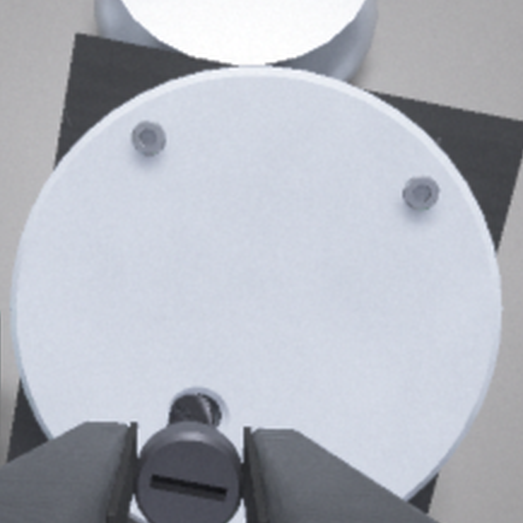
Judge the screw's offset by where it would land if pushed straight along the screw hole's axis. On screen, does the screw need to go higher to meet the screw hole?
No

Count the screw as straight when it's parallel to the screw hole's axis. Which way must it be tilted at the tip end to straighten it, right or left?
right
